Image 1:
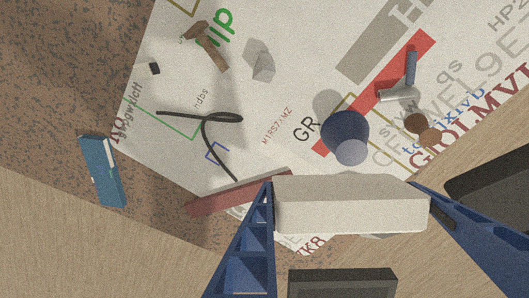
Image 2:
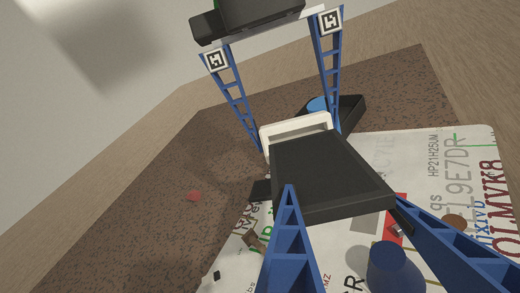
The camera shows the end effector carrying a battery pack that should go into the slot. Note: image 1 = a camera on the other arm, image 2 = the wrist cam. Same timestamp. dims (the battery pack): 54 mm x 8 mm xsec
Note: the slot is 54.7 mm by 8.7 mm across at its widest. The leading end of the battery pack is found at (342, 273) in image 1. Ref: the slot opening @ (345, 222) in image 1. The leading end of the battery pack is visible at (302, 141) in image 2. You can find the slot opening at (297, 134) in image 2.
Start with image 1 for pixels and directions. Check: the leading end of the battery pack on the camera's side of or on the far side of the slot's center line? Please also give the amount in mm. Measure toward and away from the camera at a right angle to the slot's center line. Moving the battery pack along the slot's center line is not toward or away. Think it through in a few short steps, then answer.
Image 1: tip at (342, 273), slot at (345, 222)
Image 2: tip at (302, 141), slot at (297, 134)
Let g be the gap along the axis, d the offset away from image 1's camera, and s the offset to the right in image 1
s ≈ 0.1 mm
In image 1 it looks 25.3 mm out along the axis: 0.89 g - 0.46 d = 25.3
In image 2 it looks 6.5 mm out along the axis: 0.24 g + 0.97 d - 0.08 s = 6.5
Solving: g = 28.3 mm, d = -0.3 mm
=> 0.3 mm to the camera's side

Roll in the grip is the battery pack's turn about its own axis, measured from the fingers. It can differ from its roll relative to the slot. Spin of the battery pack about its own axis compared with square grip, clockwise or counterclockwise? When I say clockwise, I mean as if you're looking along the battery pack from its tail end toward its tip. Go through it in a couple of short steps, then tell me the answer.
Across its tip, its midline runs from (290, 274) to (393, 272)
Square in the fingers, that would run from (294, 287) to (384, 261)
So it's rolled about 16° counterclockwise
=> counterclockwise

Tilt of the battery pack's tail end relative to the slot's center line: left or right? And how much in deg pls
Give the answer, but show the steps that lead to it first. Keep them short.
Tip at (342, 273)
10 mm back along its center line: (340, 288)
If it were straight, that would be at (341, 290)
The difference has a component of 1.2 px left
At about 2.07 px/mm, that's 1.2 / 2.07 = 0.6 mm
Its tail end leans asin(0.6 / 10) = 3° that way, so its tip points right
=> 3° left

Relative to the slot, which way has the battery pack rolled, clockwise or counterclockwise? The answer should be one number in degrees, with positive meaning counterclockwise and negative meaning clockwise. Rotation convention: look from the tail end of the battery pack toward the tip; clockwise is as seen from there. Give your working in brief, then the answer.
Across its tip, its midline runs from (290, 274) to (393, 272)
Matched to the slot, that would run from (290, 275) to (393, 272)
So it's rolled about 0°
=> 0

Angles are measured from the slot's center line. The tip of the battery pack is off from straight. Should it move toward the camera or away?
away

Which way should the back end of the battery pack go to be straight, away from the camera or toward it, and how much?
Toward the camera, 6 degrees.
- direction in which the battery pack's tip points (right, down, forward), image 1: [0.01, -0.95, -0.33]
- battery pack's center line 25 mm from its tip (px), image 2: (307, 153)
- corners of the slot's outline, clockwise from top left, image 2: (267, 136), (326, 122), (328, 131), (269, 145)
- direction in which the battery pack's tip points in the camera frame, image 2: [0.01, -0.37, 0.93]
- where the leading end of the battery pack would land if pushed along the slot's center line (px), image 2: (297, 133)
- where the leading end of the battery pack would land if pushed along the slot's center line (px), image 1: (345, 222)
